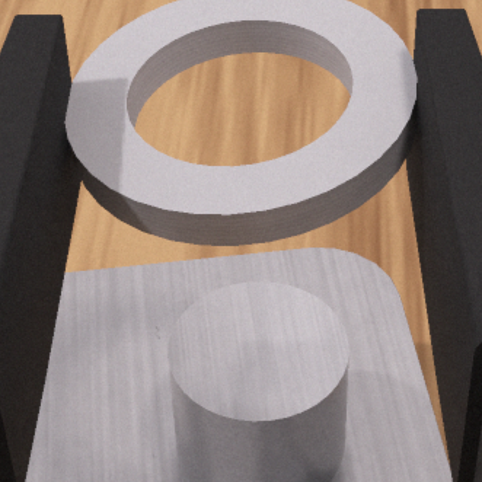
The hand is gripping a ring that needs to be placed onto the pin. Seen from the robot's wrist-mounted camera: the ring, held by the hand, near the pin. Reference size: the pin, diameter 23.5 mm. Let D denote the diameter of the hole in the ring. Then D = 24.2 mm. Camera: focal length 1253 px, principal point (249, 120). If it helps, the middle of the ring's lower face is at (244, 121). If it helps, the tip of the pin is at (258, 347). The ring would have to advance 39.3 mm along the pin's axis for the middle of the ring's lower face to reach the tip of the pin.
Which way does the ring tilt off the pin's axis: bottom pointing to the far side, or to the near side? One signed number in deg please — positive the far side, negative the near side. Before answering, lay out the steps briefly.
If it were straight, the ring would be seen about 51° from end-on
It's seen about 49° from end-on
Its rear end leans 51 - 49 = 2° to the near side, so its bottom points to the far side
Answer: 2
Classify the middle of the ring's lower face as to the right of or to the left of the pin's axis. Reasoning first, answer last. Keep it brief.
Bottom at (244, 121), pin at (258, 347)
Gap along the axis ≈ 39.3 mm
Pushed straight on, it lands at (251, 359)
Its miss has a component of 6.6 px left
Scale that way ≈ 7.75 px/mm
Offset = 6.6 / 7.75 = 0.9 mm
Answer: left
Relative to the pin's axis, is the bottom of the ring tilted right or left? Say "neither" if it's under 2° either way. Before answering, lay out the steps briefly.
Bottom at (244, 121)
10 mm back along its center line: (233, 48)
If it were straight, that would be at (241, 46)
The difference has a component of 8.6 px left
At about 9.65 px/mm, that's 8.6 / 9.65 = 0.9 mm
Its rear end leans asin(0.9 / 10) = 5° that way, so its bottom points right
Answer: right
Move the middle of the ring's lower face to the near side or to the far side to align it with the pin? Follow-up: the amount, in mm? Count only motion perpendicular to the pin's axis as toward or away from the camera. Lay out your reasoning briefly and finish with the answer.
Bottom at (244, 121), pin at (258, 347)
Gap along the axis ≈ 39.3 mm
Pushed straight on, it lands at (251, 359)
Its miss has a component of 11.8 px to the near side
Scale that way ≈ 5.99 px/mm
Offset = 11.8 / 5.99 = 2.0 mm
Answer: 2.0 mm to the far side
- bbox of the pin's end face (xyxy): [167, 281, 348, 421]
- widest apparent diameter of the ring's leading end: 346 px
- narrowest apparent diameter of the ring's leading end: 225 px
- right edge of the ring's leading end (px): (416, 104)
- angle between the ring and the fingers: 87°
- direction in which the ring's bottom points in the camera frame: [0.11, 0.75, 0.65]
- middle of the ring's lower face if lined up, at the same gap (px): (251, 109)
